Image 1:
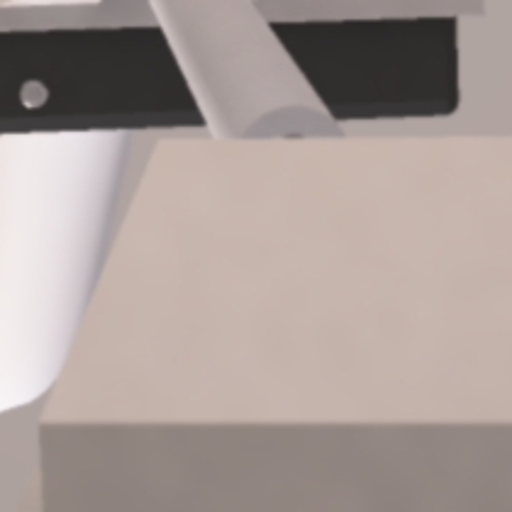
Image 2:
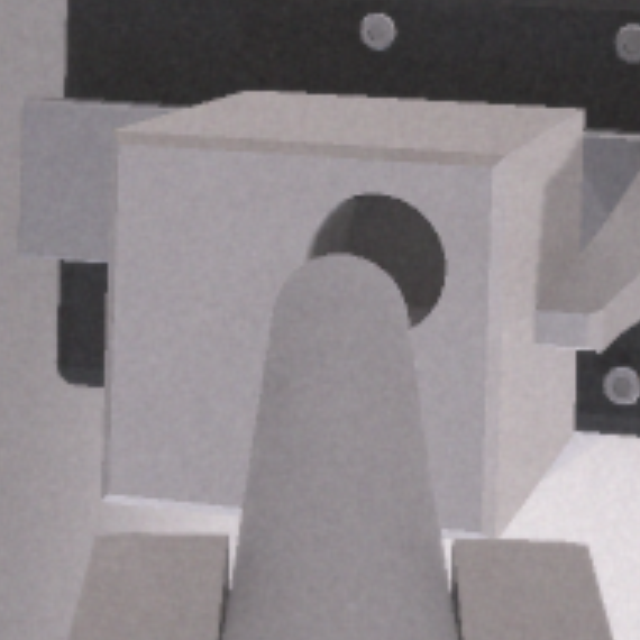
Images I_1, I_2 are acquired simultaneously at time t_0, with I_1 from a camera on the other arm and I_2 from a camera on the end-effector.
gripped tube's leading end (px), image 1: (292, 163)
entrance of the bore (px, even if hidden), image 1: (314, 267)
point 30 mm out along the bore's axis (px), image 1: (328, 153)
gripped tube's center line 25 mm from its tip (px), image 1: (251, 92)
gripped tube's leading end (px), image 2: (340, 322)
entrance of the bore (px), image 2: (375, 265)
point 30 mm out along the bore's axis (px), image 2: (296, 316)
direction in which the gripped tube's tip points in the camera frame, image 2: [0.07, 0.00, 1.00]
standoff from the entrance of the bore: 28.3 mm
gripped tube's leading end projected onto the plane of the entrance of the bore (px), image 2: (410, 272)
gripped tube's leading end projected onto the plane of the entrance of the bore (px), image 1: (272, 273)
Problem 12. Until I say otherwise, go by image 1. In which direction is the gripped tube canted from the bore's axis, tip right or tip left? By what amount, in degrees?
13.0° right
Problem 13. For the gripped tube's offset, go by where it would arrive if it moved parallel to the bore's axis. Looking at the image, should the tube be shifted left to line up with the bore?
No
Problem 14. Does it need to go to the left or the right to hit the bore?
right
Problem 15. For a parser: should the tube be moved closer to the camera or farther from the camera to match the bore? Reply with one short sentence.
It should be moved closer to the camera.
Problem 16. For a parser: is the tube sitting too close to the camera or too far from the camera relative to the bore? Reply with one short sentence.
It is too far from the camera.
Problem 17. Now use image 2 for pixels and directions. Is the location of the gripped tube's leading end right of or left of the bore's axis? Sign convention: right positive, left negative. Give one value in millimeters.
3.3
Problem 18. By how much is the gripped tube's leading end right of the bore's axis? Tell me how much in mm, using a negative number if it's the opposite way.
3.3
